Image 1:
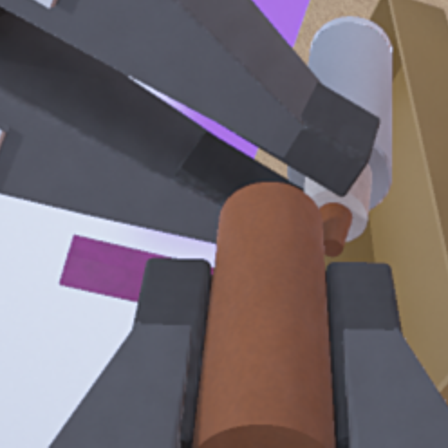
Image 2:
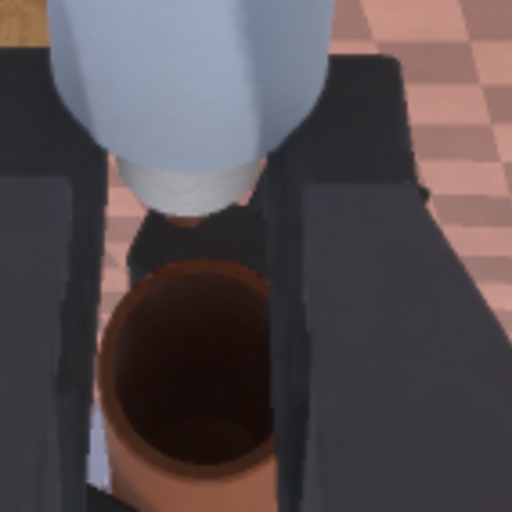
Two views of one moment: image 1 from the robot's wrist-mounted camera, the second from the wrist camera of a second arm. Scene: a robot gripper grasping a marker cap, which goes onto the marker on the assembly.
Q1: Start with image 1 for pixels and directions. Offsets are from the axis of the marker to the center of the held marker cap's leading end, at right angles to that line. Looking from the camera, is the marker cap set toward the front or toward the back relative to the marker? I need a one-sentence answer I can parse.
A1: It is set toward the front.

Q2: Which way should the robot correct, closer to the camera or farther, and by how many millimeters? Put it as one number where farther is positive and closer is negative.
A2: +5.4 mm

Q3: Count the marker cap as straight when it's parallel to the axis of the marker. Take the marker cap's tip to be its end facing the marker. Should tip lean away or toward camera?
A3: away

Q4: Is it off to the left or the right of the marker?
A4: left

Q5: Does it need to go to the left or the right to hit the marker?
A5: right

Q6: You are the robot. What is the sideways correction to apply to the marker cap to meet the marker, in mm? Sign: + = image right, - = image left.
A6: +10.4 mm

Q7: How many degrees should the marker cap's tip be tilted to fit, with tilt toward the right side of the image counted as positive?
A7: 7°

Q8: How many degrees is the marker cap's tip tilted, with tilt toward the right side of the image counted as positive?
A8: -7°

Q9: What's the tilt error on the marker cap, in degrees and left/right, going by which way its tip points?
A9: 7° left
